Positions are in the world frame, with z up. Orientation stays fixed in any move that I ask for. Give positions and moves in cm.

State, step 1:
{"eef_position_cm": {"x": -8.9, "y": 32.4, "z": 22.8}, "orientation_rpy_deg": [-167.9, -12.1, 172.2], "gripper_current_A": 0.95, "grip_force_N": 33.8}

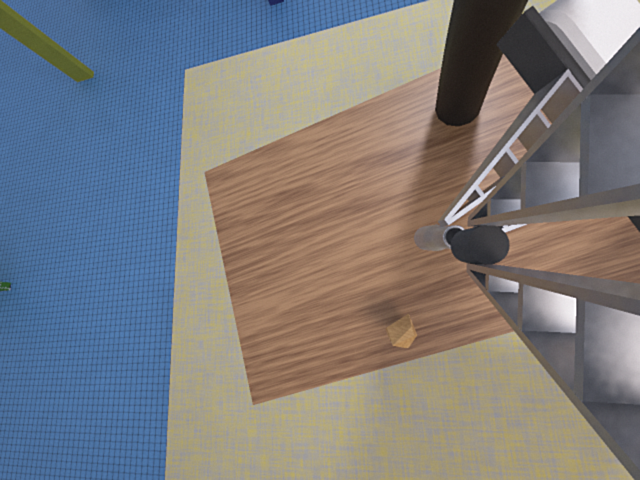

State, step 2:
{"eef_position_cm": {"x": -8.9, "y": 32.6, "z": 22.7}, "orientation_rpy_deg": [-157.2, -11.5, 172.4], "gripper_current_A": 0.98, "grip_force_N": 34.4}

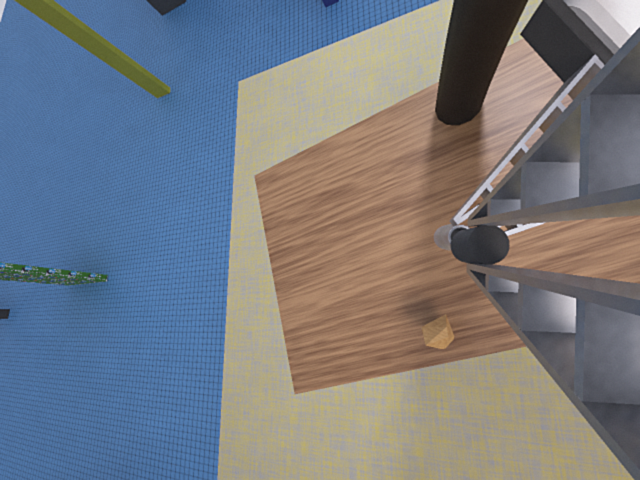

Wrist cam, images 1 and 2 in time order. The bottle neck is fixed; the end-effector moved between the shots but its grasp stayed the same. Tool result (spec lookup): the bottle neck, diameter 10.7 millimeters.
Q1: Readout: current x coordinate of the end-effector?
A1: -8.9 cm
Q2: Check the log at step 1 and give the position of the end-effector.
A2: {"x": -8.9, "y": 32.4, "z": 22.8}
